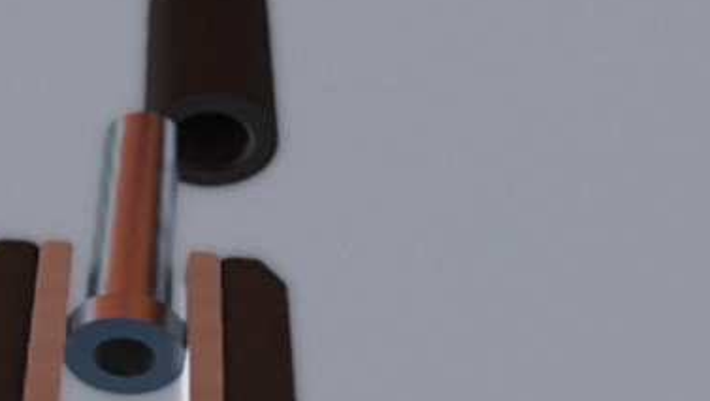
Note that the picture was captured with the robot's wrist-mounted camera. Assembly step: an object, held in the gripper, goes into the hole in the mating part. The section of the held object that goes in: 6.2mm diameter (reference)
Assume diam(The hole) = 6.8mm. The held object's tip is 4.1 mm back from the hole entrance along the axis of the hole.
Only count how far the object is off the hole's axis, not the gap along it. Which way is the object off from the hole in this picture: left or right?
left
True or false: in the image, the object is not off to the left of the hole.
False
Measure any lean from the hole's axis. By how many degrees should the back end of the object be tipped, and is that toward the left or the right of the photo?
2°, toward the right.
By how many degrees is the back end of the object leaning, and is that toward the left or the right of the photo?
2°, toward the left.
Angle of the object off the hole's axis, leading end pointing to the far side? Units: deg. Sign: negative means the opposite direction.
+3
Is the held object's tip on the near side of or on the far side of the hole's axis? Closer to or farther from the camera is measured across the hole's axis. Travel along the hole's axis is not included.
Near side
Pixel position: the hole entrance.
[210, 142]
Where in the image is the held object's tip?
[142, 139]
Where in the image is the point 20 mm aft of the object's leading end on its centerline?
[125, 345]
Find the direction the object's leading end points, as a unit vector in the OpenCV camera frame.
[0.06, -0.58, 0.81]
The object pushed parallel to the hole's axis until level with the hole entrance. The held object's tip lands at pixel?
[144, 103]
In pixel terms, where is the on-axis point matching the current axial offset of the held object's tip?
[211, 179]
